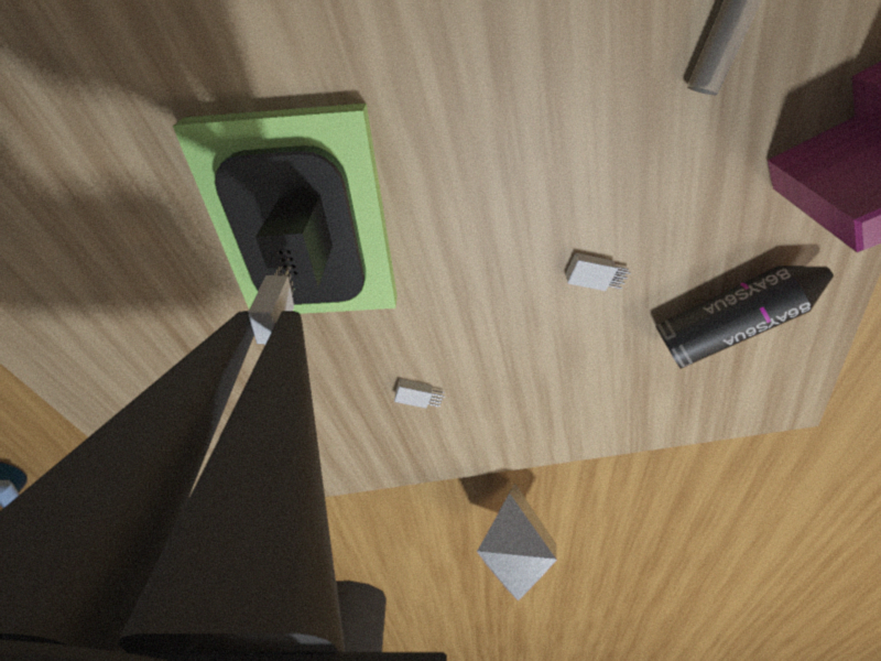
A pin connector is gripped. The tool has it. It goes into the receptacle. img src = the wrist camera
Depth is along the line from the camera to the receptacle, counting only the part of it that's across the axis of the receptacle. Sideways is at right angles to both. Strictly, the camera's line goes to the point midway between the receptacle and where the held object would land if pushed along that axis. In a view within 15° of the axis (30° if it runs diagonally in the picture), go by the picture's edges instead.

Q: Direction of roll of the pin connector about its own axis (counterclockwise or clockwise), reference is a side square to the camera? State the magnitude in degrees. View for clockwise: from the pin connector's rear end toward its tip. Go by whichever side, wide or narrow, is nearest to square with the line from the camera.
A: 28° counterclockwise
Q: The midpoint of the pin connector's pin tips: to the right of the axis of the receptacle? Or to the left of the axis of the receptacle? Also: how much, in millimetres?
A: 1 mm right
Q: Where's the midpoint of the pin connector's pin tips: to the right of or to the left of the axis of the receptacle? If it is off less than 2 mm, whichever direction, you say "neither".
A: neither
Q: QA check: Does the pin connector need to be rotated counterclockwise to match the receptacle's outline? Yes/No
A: Yes
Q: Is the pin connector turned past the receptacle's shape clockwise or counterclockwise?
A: clockwise
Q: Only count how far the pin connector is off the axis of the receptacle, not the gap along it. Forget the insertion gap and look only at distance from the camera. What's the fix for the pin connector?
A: Move it toward the camera.
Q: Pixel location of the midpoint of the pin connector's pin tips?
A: (286, 278)
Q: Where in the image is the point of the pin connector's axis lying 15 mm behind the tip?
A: (273, 308)
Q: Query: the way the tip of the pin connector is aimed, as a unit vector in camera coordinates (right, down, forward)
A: [0.00, -0.64, 0.77]
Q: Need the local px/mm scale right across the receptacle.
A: 3.4
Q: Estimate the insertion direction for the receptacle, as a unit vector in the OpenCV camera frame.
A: [0.00, -0.64, 0.77]
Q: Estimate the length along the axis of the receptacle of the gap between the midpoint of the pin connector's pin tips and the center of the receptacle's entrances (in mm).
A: 6
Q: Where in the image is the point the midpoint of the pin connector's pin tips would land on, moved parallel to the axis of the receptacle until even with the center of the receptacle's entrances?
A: (291, 268)
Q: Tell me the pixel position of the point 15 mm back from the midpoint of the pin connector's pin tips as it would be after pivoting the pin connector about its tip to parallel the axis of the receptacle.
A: (272, 308)
